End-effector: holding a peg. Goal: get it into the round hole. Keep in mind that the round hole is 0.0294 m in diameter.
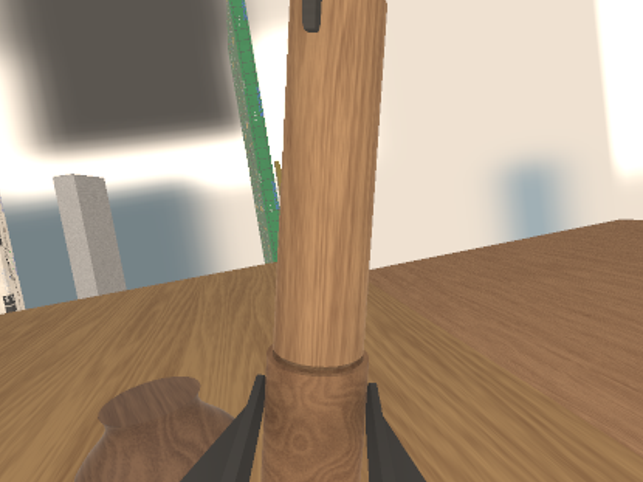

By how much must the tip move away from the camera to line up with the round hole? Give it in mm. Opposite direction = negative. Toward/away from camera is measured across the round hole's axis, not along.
0.0
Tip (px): x=317, y=353
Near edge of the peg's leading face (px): x=316, y=370
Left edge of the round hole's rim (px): x=272, y=351
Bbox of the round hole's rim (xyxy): [272, 337, 363, 374]
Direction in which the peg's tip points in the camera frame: [-0.06, 0.99, 0.10]
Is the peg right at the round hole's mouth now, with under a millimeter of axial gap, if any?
Yes
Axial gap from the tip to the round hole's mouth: 0.1 mm
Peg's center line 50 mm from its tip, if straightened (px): x=326, y=199
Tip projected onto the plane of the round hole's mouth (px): x=317, y=353
